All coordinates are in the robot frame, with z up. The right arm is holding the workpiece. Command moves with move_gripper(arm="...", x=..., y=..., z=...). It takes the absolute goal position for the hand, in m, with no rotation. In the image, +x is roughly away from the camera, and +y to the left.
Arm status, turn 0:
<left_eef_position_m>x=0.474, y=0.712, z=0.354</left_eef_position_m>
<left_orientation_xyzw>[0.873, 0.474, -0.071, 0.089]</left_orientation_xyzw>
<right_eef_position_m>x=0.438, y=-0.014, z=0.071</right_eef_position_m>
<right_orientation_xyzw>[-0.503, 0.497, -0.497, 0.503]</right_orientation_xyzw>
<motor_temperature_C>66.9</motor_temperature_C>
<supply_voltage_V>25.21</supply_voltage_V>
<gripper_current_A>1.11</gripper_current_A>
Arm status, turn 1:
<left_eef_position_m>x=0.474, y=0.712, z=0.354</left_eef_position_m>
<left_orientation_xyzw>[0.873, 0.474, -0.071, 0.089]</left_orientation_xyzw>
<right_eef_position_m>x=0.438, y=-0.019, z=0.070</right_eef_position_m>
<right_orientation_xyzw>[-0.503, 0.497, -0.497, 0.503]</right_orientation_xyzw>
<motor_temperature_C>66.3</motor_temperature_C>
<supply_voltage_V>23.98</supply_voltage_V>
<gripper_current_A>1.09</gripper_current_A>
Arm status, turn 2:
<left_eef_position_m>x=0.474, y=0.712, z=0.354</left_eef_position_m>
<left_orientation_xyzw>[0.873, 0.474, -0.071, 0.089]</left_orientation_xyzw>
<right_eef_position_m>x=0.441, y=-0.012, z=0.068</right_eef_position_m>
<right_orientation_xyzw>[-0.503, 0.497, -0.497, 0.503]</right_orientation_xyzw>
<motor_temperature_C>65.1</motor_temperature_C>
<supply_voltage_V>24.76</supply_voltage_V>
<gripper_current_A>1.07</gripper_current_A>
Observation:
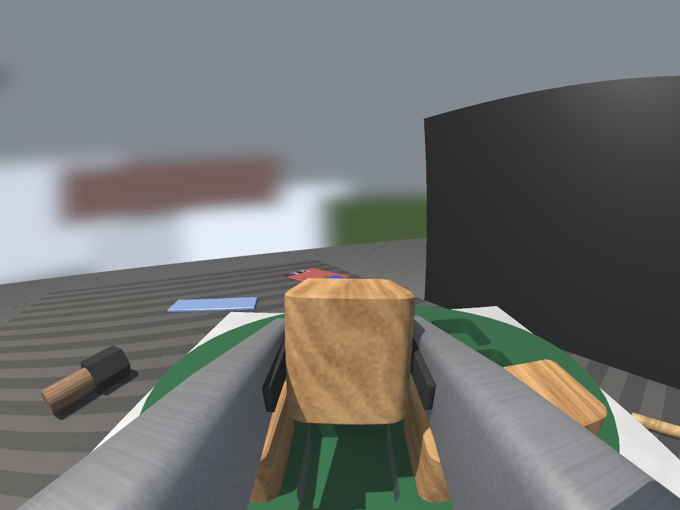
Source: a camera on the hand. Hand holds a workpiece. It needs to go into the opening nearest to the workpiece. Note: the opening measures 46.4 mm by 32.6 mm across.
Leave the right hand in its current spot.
move_gripper(arm="right", x=0.441, y=-0.012, z=0.068)
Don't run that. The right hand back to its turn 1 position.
move_gripper(arm="right", x=0.438, y=-0.019, z=0.070)
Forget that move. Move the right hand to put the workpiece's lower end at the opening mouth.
move_gripper(arm="right", x=0.437, y=-0.012, z=0.038)
